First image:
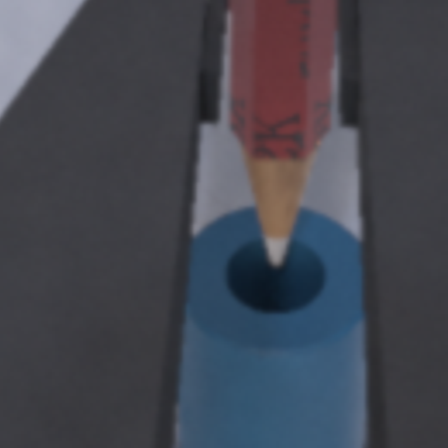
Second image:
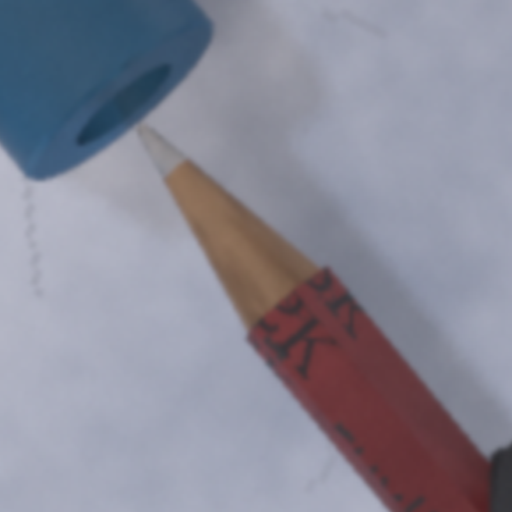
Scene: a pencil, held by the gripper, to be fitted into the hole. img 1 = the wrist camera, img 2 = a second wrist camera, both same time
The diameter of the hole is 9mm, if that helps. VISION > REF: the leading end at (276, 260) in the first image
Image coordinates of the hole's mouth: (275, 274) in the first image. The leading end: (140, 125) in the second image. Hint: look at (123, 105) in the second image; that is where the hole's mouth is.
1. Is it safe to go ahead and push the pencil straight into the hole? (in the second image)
Yes. It's lined up and straight, so guide it straight in.
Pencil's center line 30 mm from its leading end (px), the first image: (282, 5)
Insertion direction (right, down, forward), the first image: [-0.02, 0.76, 0.65]
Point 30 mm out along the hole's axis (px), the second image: (387, 425)
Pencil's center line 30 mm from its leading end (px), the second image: (403, 444)
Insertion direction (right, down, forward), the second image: [-0.64, -0.77, -0.06]
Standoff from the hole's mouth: 2 mm
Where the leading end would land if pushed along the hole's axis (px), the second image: (123, 105)
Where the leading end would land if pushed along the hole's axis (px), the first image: (276, 274)
